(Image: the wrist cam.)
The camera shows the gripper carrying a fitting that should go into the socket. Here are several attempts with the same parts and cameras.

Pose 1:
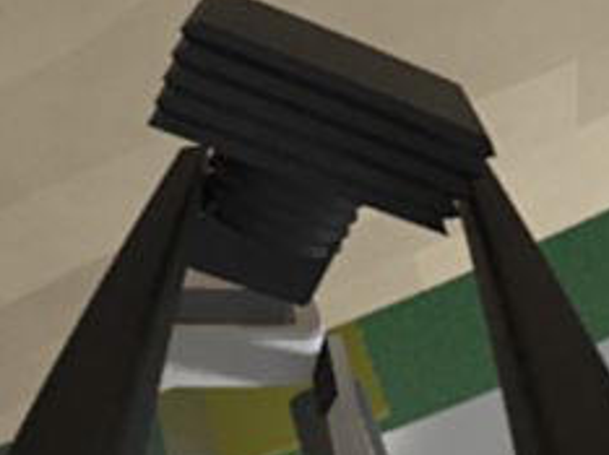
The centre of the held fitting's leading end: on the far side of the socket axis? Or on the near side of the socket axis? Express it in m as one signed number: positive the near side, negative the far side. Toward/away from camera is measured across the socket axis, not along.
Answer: +0.0072

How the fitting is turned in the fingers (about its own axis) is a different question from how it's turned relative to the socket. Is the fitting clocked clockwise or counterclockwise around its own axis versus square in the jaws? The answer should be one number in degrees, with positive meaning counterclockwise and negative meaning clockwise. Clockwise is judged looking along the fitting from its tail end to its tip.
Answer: +1.1

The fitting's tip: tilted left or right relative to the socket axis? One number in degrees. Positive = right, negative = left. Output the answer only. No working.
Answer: -12.4

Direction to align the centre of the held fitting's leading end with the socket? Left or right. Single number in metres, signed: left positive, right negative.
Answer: +0.0020
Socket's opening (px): (233, 306)
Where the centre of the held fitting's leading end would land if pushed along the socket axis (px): (238, 330)

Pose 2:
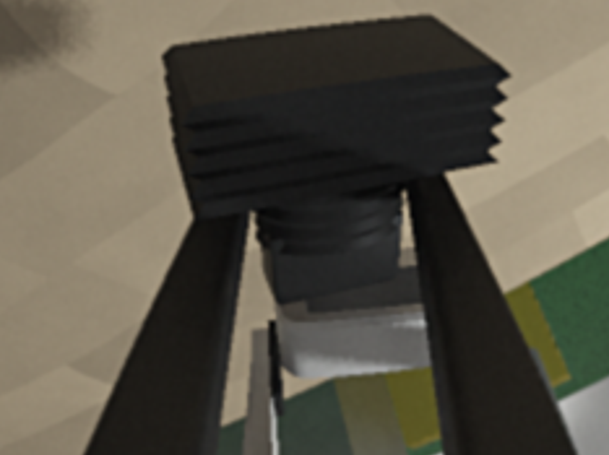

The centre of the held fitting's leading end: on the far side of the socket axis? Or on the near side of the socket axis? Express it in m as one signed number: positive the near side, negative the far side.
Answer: +0.0015

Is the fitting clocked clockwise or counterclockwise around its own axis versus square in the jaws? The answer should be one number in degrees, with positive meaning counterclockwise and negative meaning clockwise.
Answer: +18.8

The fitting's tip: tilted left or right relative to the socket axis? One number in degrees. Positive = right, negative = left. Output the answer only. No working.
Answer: -2.1

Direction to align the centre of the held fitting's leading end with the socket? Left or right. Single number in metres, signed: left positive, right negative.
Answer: -0.0081
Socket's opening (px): (370, 288)
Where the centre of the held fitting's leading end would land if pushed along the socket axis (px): (331, 294)

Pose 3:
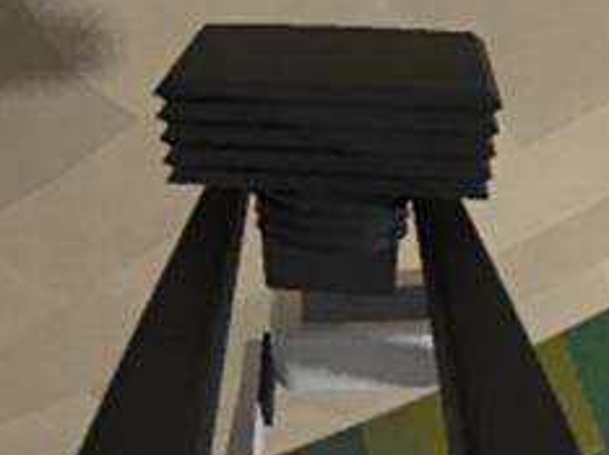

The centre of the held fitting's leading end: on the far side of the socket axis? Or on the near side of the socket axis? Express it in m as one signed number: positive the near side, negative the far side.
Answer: +0.0007

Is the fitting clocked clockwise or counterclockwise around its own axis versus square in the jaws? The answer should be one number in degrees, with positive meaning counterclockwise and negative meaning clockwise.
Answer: -5.4

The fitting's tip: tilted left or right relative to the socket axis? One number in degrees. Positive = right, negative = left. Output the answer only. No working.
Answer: -1.9

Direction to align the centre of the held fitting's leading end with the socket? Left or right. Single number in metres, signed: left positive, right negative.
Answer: -0.0068
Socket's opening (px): (364, 304)
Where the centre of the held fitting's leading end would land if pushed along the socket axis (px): (332, 306)

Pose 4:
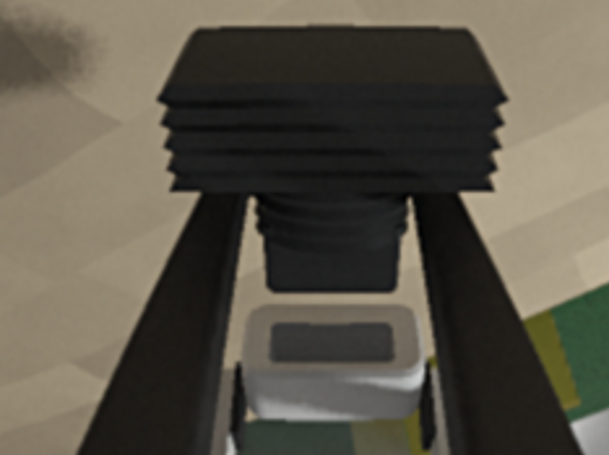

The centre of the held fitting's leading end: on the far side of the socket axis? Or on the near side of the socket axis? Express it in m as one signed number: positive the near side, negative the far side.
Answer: 0.0000

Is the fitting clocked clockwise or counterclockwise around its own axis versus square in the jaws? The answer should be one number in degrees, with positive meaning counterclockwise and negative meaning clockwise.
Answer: 0.0

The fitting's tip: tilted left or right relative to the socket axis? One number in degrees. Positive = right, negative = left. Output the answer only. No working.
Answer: 0.0

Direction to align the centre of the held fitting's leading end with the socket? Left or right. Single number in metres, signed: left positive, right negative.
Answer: 0.0000
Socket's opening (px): (331, 342)
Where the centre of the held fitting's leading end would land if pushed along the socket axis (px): (331, 342)

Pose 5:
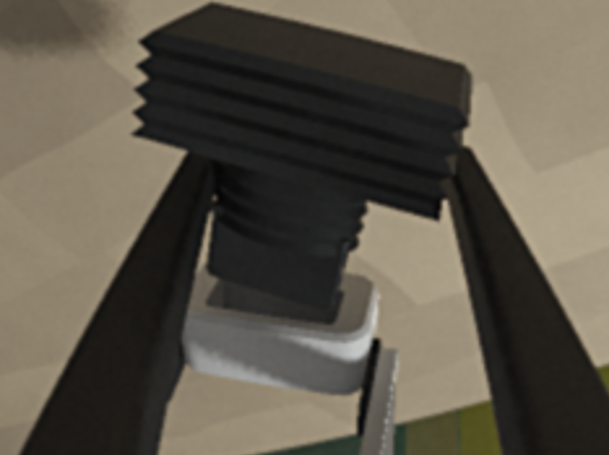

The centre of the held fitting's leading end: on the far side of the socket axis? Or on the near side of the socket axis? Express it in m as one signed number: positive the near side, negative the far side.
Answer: +0.0021

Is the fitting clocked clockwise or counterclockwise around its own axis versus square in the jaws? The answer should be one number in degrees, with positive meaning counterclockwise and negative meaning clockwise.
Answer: -12.6

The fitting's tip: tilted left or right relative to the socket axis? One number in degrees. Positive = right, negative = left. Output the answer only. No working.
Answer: -9.8

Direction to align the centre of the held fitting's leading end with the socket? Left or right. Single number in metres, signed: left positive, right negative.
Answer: -0.0001
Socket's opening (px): (275, 298)
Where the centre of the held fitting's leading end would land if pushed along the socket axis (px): (274, 304)

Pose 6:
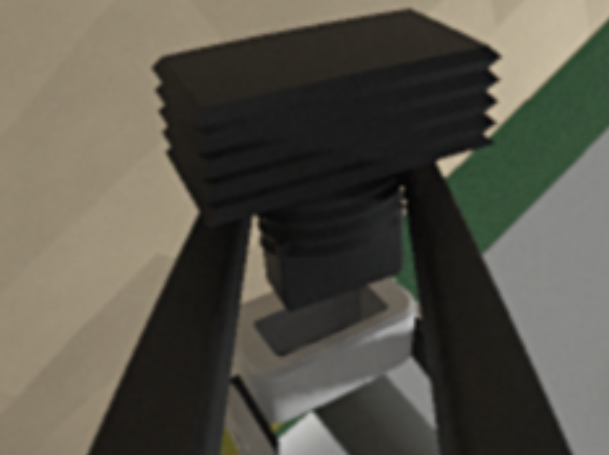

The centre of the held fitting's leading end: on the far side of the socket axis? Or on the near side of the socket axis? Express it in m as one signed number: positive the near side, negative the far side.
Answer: -0.0001

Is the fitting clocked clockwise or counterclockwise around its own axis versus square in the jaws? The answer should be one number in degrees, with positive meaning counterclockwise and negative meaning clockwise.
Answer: +26.0

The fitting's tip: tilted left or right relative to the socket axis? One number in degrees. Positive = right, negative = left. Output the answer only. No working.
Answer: +1.8

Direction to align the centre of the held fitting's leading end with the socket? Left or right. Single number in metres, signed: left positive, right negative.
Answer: +0.0029
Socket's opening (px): (321, 315)
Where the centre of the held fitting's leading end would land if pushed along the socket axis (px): (335, 315)

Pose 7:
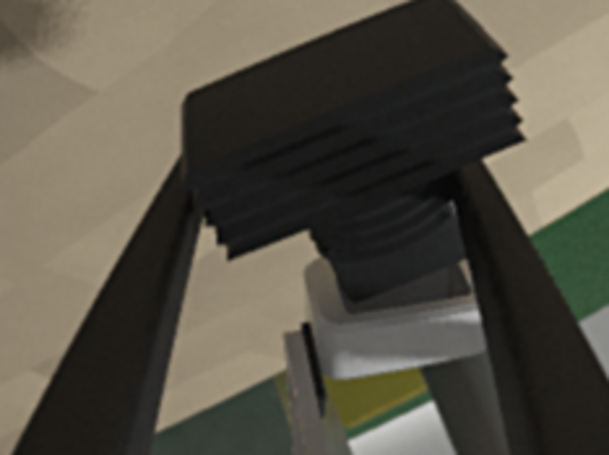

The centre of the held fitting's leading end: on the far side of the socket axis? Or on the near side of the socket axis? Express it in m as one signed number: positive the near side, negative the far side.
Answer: -0.0005

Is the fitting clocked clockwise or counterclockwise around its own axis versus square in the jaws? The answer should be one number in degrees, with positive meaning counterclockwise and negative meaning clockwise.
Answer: +10.9

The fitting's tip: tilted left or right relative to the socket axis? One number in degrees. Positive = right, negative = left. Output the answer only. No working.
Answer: +19.2

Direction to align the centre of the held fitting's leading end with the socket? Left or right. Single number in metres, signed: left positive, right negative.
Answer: -0.0003
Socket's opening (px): (404, 284)
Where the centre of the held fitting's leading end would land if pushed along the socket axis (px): (402, 283)

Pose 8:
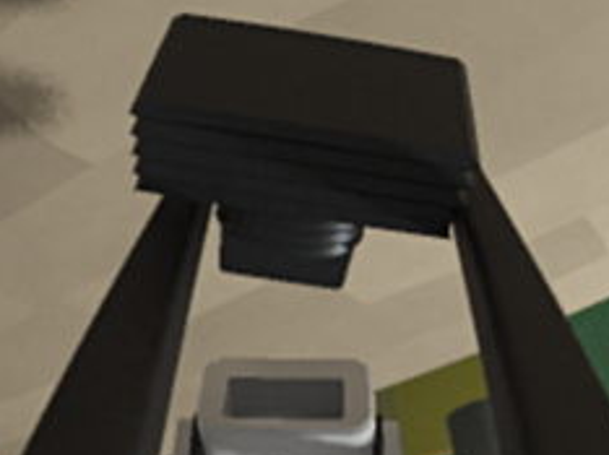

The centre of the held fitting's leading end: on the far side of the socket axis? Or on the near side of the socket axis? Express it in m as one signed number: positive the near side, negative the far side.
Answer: -0.0110

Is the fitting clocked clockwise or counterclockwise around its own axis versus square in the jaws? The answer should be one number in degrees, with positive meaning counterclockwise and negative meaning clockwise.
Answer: -3.7

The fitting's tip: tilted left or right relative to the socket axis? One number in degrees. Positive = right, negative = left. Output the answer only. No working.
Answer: -7.8

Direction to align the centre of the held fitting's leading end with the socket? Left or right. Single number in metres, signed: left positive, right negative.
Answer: +0.0016
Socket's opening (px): (284, 398)
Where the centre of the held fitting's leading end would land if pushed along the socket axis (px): (288, 362)
